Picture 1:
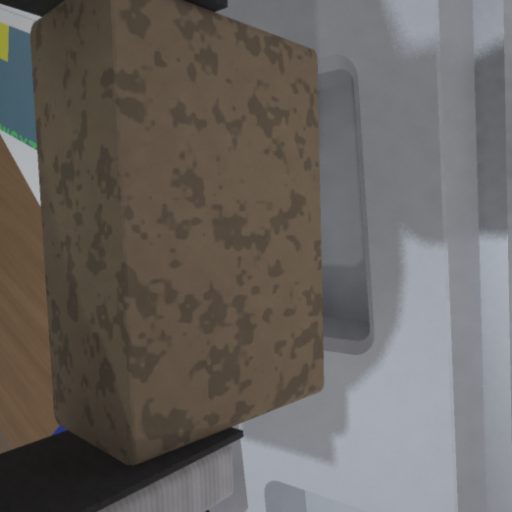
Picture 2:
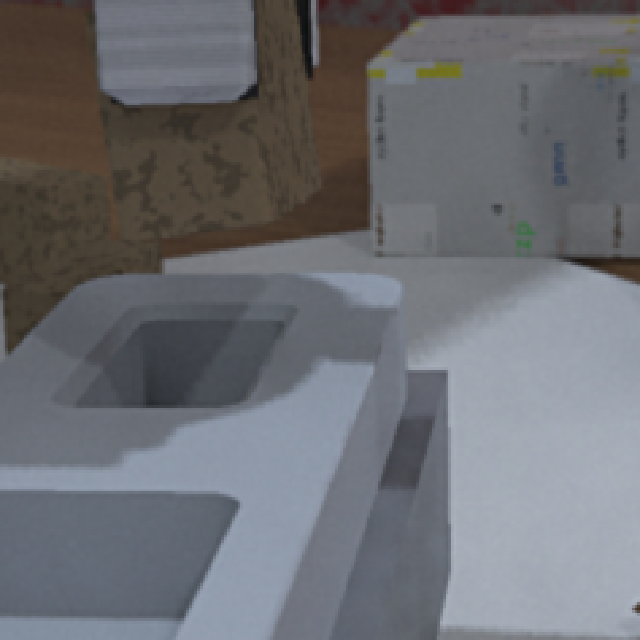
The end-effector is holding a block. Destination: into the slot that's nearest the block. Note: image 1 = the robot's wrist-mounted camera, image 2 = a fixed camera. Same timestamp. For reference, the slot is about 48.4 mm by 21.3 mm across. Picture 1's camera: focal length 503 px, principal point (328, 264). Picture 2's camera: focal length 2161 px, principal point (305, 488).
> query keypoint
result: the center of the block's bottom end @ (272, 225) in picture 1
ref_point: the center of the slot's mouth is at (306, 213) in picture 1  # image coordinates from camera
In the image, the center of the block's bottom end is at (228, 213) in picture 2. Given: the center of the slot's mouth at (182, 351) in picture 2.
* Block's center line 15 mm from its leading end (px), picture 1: (183, 227)
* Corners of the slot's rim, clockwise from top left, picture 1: (249, 86), (346, 64), (365, 346), (274, 334)
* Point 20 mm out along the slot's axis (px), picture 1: (229, 225)
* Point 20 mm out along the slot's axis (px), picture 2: (174, 203)
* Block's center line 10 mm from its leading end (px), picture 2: (217, 137)
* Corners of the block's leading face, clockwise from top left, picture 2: (118, 244), (191, 205), (324, 187), (273, 223)
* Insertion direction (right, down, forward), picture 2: [0.03, 0.95, 0.32]
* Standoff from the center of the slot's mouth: 18.7 mm
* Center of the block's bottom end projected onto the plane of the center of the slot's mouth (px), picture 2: (235, 351)
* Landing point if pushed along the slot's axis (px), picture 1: (339, 213)

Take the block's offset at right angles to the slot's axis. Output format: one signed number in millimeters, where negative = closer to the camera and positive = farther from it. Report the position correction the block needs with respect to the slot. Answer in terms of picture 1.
7.1

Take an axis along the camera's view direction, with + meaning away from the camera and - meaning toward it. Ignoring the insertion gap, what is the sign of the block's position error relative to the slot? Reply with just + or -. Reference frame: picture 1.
-

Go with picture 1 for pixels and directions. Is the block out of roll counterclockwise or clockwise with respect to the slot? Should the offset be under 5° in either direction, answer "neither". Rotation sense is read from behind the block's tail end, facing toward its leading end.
neither

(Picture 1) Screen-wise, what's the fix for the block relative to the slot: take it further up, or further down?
Take it further up on the screen.

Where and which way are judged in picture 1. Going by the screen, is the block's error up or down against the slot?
The error is down on the screen.

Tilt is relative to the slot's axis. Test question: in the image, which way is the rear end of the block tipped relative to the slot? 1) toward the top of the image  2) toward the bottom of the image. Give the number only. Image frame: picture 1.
1

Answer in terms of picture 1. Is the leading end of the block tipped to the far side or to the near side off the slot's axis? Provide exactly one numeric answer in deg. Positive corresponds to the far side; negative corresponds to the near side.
-7

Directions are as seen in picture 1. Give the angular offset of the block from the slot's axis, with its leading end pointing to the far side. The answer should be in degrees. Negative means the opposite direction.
-7

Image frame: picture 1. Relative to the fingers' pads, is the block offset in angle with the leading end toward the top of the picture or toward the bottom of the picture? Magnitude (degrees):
0°

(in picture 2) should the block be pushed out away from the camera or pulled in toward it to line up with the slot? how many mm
pushed out away from the camera, 1.7 mm

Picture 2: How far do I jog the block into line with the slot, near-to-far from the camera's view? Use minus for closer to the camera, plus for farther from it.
+1.7 mm
